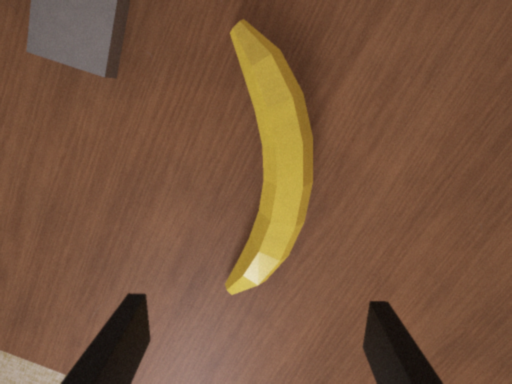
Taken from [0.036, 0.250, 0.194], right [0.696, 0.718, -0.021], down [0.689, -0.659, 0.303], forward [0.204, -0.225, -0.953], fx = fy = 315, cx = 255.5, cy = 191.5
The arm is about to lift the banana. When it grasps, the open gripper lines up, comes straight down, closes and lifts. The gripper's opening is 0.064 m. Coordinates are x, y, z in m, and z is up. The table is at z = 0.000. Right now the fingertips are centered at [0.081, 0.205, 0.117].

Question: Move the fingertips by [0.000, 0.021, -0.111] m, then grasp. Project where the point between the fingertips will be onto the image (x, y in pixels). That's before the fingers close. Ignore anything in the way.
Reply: [284, 176]

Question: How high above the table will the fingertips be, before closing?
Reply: 0.006 m

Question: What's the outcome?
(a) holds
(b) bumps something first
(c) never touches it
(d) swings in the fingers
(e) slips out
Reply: a
